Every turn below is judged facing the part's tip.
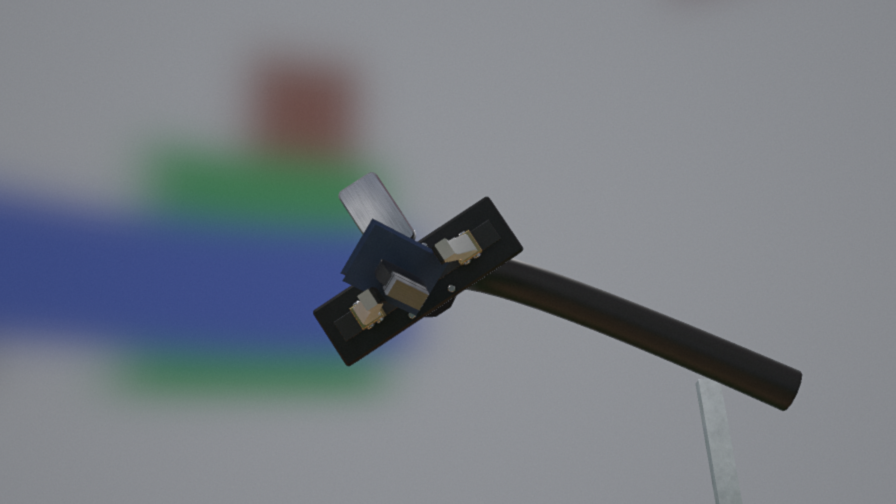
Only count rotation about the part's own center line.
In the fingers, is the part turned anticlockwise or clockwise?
anticlockwise

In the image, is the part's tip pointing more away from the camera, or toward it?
toward
